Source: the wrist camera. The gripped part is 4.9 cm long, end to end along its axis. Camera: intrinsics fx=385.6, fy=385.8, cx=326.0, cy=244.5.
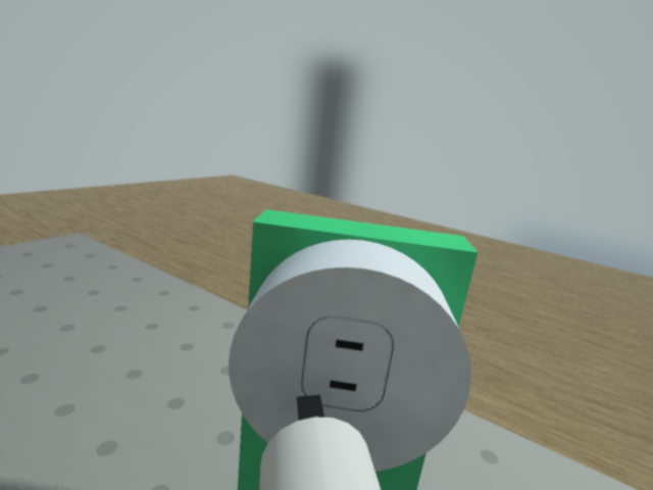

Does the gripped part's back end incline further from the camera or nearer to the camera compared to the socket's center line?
nearer
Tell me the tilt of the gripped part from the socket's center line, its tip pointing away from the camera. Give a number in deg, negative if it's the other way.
4.6
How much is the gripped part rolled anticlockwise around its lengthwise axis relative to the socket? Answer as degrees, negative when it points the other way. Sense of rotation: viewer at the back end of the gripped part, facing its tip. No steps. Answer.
6.7
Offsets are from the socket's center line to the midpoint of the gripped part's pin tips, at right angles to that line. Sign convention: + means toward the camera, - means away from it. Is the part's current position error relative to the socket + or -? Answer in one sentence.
The error is -.
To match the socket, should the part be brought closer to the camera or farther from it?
Closer
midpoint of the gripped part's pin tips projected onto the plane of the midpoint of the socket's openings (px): (310, 408)
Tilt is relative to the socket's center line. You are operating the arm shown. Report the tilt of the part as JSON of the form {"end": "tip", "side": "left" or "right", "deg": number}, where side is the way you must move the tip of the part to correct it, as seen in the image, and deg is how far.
{"end": "tip", "side": "right", "deg": 11.9}
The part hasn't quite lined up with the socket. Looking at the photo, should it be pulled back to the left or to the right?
It should be pulled back to the right.
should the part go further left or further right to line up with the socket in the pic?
further right
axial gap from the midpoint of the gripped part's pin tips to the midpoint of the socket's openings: 3.6 mm
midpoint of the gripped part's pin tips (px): (308, 417)
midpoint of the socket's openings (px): (346, 365)
